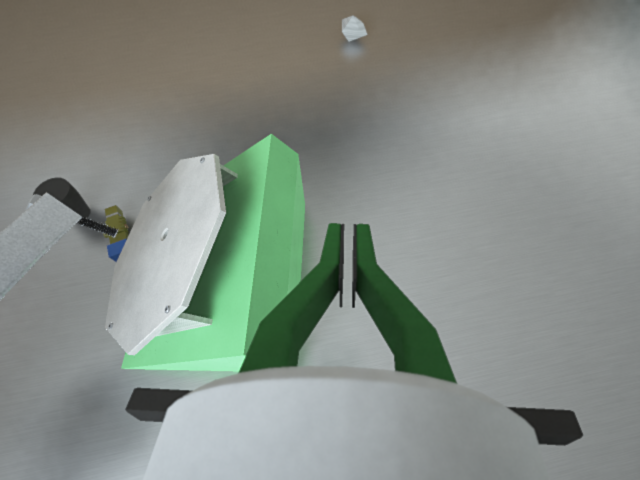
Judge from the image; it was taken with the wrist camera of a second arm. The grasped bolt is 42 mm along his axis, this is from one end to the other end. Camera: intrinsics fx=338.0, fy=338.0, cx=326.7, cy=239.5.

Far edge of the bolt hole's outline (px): [162, 233]
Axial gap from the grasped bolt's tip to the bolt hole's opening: 26 mm
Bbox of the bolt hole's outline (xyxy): [161, 229, 167, 239]
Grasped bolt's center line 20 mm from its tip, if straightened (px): [77, 220]
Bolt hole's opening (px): [164, 234]
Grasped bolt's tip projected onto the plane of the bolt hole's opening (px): [158, 248]
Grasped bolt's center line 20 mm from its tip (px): [77, 219]
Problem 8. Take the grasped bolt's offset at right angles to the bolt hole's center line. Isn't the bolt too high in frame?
No
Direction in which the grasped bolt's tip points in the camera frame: [0.73, 0.39, 0.56]
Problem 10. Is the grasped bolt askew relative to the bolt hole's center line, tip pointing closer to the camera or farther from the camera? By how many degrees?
8.9 degrees closer
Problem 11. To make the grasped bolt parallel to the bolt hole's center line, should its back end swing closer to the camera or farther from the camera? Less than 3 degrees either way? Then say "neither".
Closer
